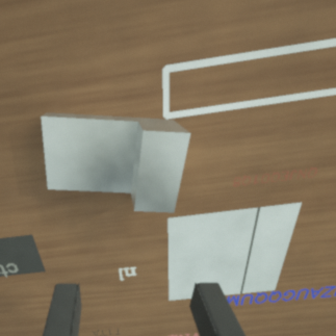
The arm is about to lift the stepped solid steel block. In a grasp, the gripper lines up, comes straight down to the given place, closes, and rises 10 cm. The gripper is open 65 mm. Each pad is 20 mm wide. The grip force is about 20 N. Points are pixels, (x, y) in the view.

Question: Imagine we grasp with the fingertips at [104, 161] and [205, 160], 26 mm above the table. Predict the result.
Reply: It's held firmly, and lifts cleanly.
